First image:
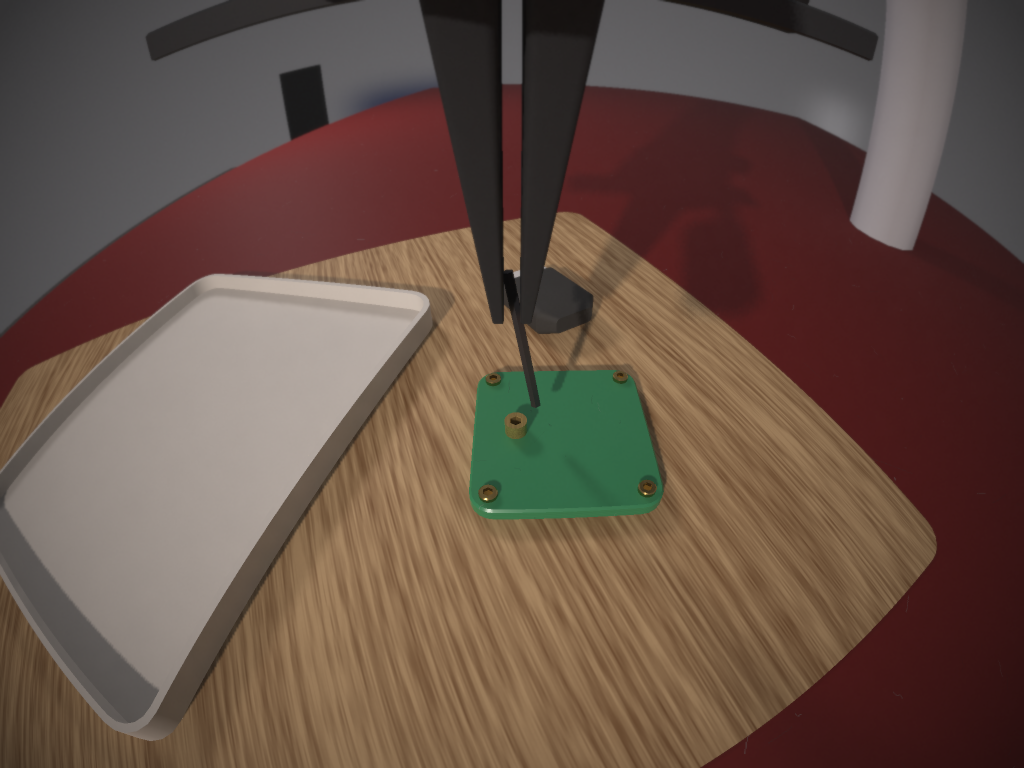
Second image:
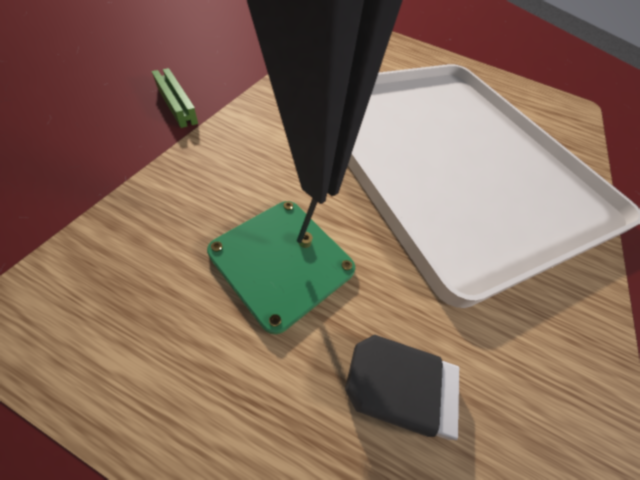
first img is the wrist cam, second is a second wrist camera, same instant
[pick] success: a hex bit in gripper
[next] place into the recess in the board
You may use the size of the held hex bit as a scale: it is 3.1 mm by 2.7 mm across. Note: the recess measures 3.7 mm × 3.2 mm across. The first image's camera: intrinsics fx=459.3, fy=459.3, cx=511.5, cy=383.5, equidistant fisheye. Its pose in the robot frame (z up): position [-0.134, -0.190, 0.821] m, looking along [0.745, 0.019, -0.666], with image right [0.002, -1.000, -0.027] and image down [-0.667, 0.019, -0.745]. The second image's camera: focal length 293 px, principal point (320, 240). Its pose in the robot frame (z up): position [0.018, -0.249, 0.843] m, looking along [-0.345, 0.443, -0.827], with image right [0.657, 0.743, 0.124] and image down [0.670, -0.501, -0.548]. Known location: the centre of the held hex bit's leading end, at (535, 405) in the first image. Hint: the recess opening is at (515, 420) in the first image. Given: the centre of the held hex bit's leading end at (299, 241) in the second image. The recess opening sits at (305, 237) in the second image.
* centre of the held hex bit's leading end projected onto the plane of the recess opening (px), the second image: (298, 246)
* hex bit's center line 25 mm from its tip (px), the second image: (312, 206)
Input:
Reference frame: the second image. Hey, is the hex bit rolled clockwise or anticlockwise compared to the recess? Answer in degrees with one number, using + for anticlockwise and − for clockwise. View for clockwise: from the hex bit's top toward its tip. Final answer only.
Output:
0
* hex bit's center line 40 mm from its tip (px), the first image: (510, 285)
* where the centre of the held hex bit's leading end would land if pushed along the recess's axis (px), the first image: (535, 415)
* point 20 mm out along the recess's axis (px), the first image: (514, 369)
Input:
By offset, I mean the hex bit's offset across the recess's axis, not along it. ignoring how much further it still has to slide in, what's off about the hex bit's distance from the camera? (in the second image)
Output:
it's too close
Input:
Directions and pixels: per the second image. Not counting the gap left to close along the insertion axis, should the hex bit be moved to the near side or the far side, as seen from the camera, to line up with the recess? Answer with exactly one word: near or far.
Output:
far
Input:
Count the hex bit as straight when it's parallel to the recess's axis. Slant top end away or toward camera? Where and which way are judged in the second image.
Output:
toward
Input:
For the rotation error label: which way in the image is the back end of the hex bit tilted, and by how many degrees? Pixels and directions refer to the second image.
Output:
Right, 9°
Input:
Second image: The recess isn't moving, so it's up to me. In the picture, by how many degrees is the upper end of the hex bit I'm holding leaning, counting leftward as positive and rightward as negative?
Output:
-9°
